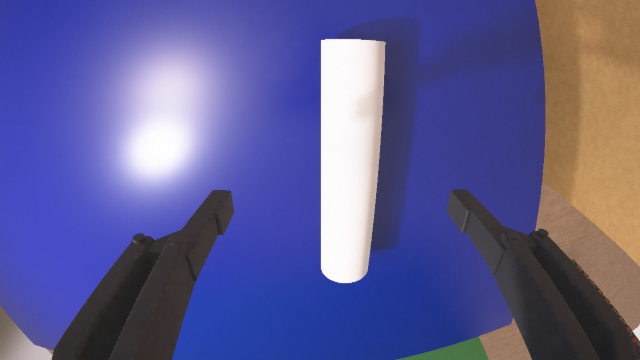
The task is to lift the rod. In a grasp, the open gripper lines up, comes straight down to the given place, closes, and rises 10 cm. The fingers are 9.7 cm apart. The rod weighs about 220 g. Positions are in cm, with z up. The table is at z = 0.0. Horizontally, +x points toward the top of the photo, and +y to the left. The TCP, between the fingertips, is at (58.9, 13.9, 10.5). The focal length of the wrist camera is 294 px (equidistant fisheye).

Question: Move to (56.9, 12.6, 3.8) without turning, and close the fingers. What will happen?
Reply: It slips out of the fingers as they lift.
